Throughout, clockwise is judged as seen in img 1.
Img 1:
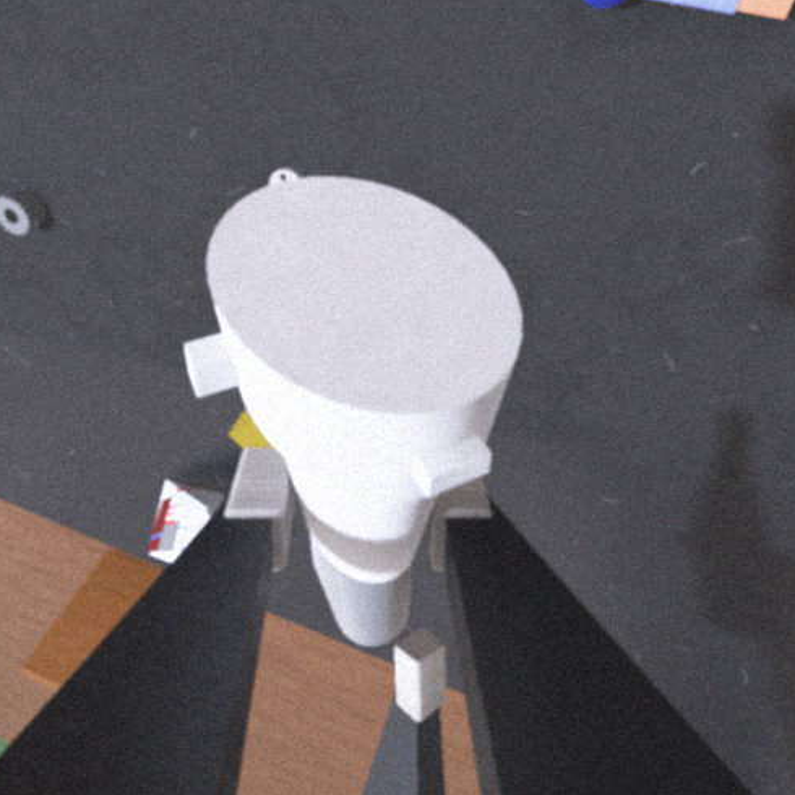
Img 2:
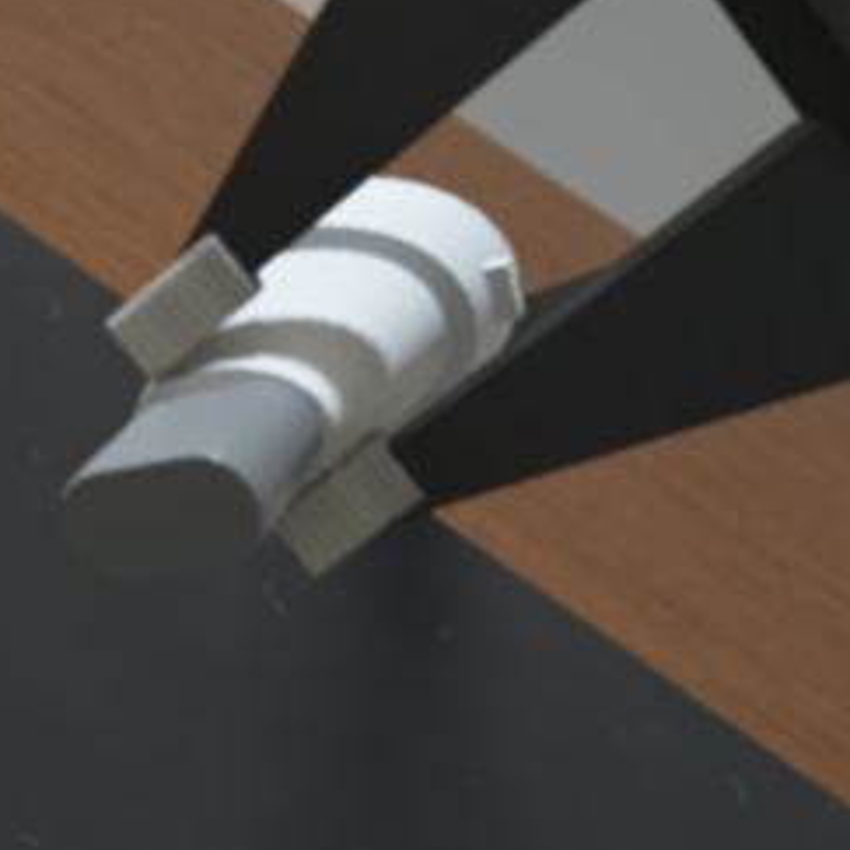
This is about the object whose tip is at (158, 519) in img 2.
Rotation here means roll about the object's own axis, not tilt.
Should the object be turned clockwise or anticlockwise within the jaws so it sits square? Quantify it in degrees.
24° clockwise

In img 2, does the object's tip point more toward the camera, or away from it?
toward
